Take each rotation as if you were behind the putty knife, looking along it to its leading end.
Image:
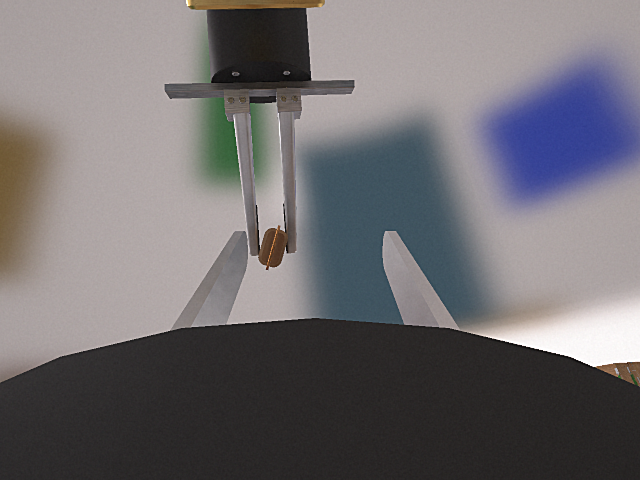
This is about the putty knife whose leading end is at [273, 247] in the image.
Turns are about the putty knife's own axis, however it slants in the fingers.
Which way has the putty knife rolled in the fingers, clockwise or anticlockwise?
Anticlockwise

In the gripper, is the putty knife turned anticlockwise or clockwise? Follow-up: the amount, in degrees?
Anticlockwise, 19.4 degrees
